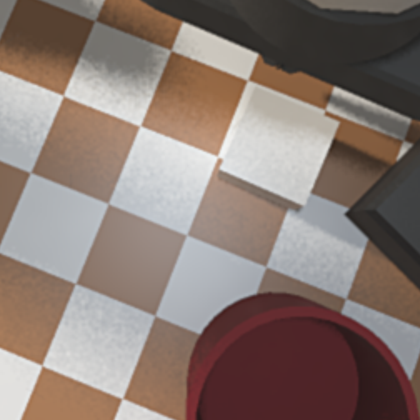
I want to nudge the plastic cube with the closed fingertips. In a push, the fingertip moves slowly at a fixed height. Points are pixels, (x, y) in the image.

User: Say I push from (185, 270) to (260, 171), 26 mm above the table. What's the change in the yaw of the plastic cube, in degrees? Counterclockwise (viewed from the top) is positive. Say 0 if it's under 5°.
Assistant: 0
